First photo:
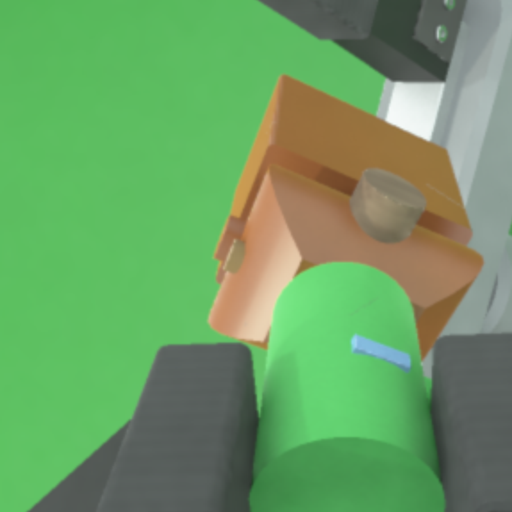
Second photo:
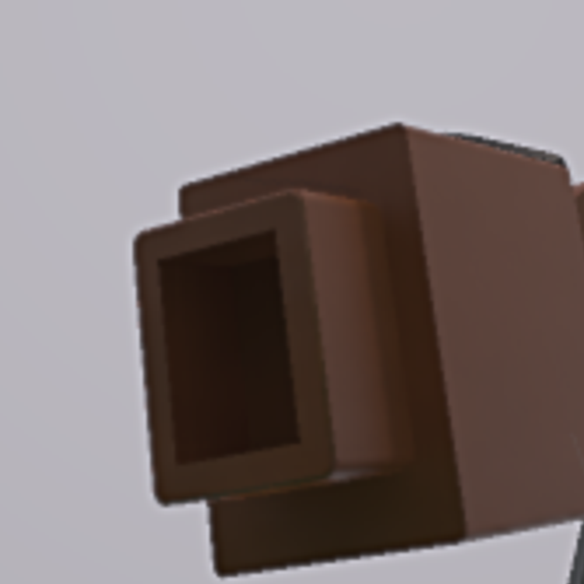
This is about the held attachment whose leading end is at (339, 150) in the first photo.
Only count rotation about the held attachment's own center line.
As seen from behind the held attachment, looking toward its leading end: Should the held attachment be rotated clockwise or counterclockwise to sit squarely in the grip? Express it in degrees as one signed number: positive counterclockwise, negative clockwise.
26
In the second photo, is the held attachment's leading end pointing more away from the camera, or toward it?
Toward
